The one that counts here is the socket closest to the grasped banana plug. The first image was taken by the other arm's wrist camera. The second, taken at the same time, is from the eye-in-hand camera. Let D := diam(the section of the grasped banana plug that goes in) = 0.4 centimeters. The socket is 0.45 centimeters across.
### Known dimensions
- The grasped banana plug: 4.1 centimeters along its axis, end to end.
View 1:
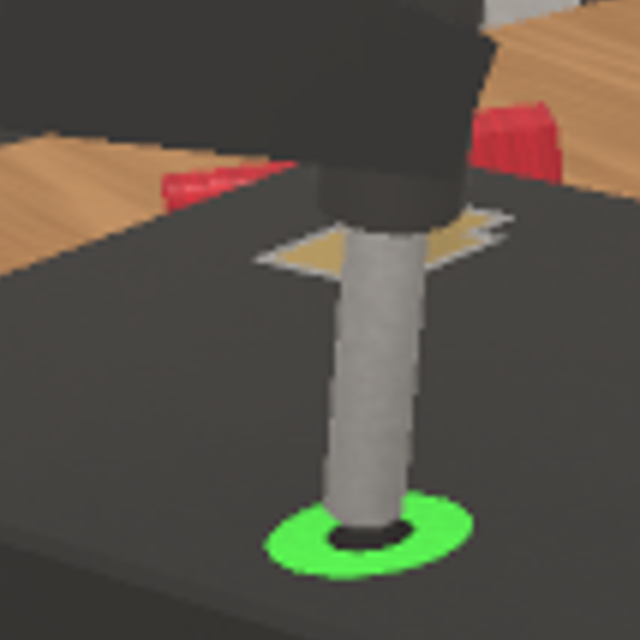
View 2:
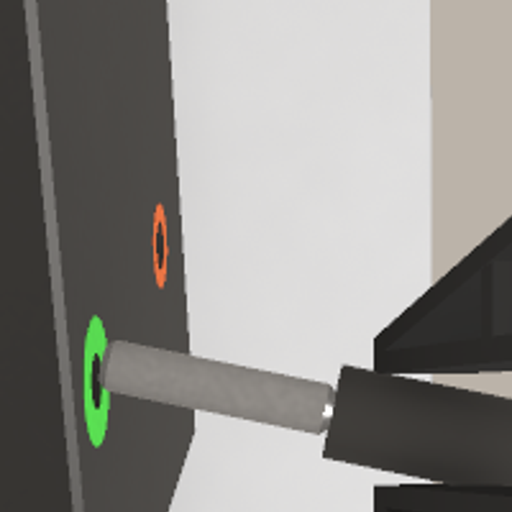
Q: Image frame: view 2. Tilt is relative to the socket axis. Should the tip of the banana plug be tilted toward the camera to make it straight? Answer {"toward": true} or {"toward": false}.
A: {"toward": false}
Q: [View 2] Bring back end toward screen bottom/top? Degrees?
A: Toward screen top, 12°
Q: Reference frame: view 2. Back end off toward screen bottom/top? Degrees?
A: Toward screen bottom, 12°
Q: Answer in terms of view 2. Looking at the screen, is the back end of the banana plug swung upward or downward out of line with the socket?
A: downward
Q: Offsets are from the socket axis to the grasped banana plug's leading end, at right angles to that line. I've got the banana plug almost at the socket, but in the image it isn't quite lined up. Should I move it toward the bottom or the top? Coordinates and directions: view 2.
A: bottom
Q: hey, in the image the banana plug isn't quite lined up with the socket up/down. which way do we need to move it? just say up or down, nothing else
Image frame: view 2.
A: down
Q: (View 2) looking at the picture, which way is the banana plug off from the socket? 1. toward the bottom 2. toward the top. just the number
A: 2
